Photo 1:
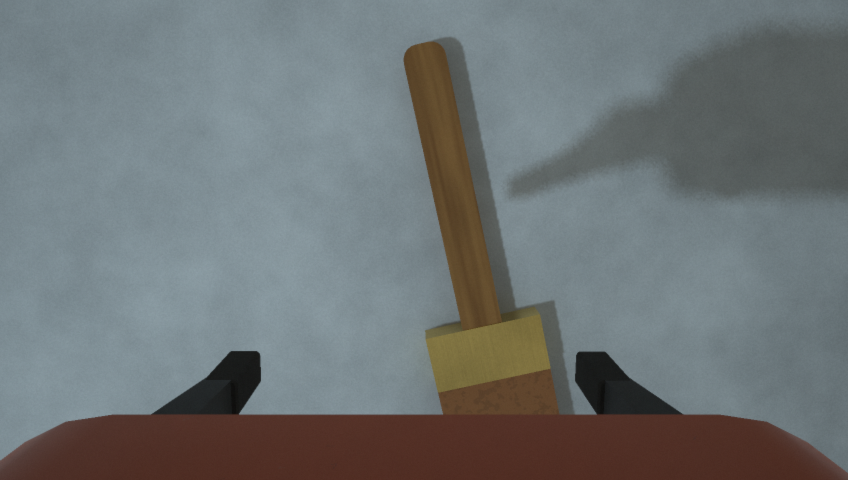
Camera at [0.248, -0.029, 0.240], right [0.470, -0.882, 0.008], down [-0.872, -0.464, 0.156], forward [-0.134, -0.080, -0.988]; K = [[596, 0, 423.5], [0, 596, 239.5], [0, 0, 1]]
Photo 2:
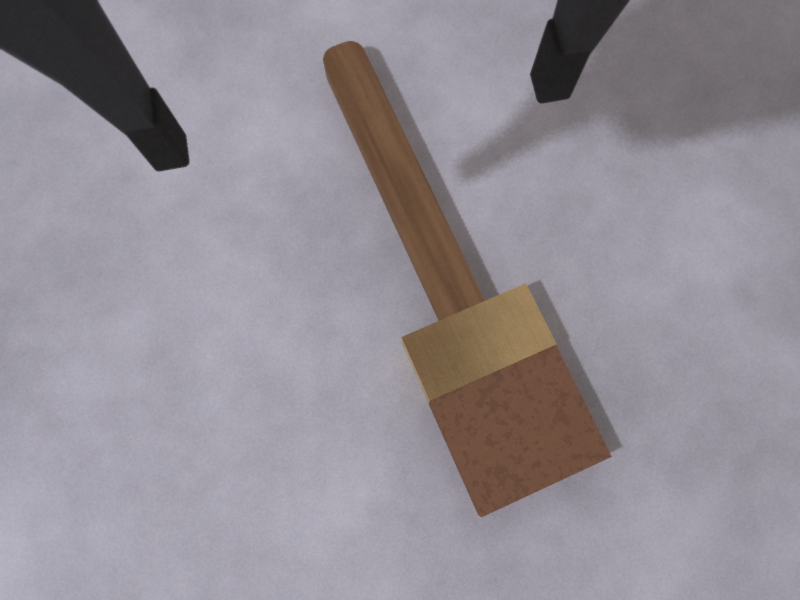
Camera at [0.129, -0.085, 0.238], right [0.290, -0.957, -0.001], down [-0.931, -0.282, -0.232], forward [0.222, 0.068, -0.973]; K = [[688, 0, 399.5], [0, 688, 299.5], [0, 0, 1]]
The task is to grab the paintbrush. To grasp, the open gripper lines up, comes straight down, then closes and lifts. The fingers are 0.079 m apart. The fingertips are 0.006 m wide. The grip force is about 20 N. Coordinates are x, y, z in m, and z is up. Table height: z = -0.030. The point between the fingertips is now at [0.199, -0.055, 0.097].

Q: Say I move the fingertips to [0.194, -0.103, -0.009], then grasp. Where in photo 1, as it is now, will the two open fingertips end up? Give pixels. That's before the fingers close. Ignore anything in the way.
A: [418, 337] and [600, 337]

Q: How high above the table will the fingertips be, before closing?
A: 0.021 m

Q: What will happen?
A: The fingers miss it, and close on air.

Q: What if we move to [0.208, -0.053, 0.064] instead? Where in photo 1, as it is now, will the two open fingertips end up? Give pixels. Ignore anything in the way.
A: [294, 299] and [555, 300]

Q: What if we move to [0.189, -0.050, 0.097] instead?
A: [227, 390] and [539, 390]

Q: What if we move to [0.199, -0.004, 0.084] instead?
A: [100, 263] and [398, 264]

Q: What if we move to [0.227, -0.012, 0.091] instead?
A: [157, 183] and [476, 185]

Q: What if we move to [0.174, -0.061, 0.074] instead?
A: [263, 421] and [530, 421]

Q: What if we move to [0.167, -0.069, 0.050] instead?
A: [295, 414] and [529, 414]

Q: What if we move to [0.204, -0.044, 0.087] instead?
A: [242, 319] and [540, 320]

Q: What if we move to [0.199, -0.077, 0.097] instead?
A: [337, 404] and [647, 404]
